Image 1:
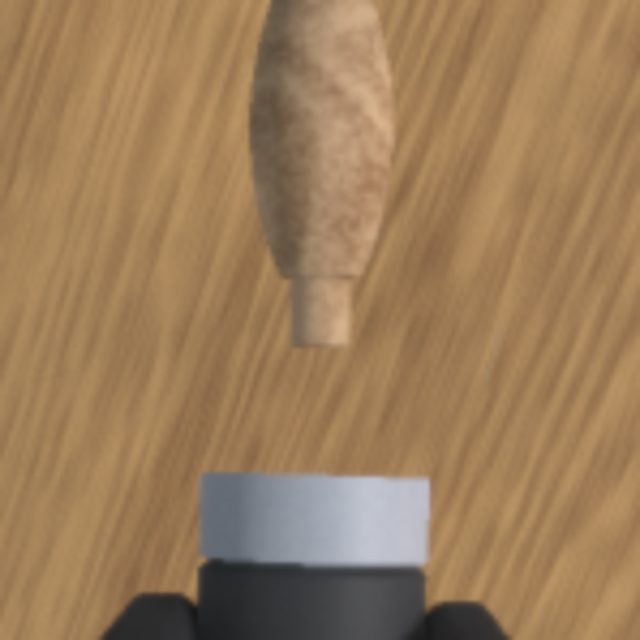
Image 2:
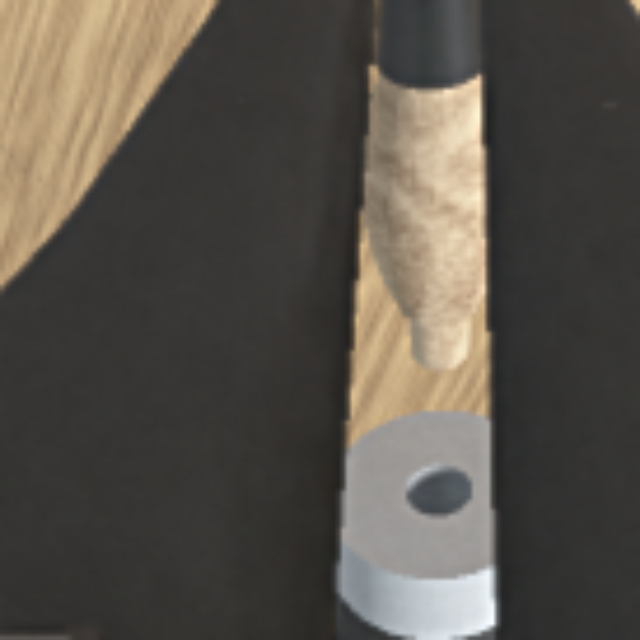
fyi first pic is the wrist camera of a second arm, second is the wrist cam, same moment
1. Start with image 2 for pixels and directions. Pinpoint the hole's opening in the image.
(439, 490)
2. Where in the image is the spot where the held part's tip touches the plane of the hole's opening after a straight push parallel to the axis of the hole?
(439, 447)
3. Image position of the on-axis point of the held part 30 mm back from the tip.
(432, 58)
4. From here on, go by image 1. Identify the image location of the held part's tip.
(319, 346)
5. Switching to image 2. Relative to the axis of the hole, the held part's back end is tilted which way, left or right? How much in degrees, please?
Left, 1.3 degrees
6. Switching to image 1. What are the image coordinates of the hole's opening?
(315, 476)
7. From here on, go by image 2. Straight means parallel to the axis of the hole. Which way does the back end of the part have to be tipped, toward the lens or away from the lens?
Away from the lens
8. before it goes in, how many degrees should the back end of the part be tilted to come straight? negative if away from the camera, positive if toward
-2.2°
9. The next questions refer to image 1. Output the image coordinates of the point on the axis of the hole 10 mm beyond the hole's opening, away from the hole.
(319, 352)
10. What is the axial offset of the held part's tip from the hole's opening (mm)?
11 mm
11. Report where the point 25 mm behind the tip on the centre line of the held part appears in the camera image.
(322, 43)
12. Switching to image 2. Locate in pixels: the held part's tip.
(439, 350)
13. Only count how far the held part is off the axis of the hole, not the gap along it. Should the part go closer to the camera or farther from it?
Closer
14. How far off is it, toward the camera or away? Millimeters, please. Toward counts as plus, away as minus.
-5 mm
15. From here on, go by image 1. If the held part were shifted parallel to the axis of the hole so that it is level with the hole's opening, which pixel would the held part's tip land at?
(315, 476)
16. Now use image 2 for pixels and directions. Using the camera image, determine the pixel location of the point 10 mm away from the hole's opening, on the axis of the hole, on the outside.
(439, 399)
